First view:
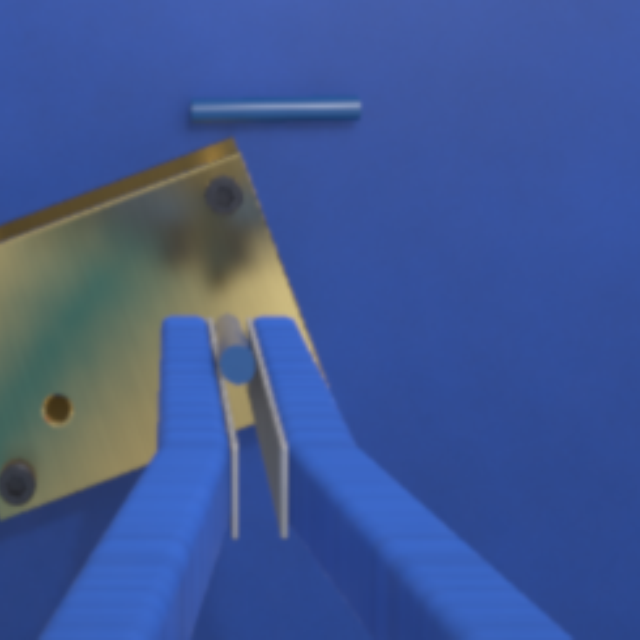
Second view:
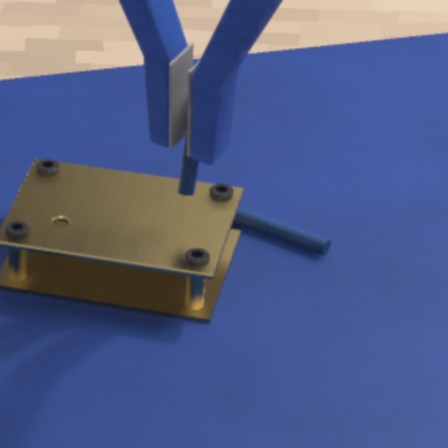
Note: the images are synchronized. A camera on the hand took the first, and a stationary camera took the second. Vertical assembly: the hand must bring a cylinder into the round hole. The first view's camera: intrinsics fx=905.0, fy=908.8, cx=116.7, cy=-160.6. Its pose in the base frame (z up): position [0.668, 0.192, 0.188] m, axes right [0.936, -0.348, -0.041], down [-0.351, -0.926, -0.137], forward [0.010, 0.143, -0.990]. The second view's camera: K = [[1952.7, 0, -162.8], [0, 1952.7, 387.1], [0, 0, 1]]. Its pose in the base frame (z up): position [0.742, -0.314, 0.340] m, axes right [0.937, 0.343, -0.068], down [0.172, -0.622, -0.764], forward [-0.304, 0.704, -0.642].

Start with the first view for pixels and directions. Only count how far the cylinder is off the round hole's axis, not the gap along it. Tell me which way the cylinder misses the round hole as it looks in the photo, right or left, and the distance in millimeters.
Right, 29 millimeters
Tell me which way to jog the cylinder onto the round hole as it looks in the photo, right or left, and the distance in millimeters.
Left, 29 millimeters
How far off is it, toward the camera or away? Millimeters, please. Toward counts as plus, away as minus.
+19 mm
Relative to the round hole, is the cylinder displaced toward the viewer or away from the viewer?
Toward the viewer
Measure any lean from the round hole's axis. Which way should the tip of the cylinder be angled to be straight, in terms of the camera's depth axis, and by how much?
Toward the camera, 13°
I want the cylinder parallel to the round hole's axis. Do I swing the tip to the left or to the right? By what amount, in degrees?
3° left
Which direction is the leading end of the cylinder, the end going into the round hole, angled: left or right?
right
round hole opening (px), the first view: (57,410)
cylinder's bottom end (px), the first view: (228,329)
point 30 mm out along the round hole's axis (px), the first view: (35,511)
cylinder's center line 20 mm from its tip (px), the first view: (233,349)
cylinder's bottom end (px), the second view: (185,192)
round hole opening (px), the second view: (60,221)
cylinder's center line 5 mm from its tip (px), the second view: (188,175)
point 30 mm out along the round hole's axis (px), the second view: (61,131)
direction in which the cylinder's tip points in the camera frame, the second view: [-0.05, 0.88, 0.48]
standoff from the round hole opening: 11 mm
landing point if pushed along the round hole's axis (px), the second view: (184,226)
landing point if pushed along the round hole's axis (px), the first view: (223,304)
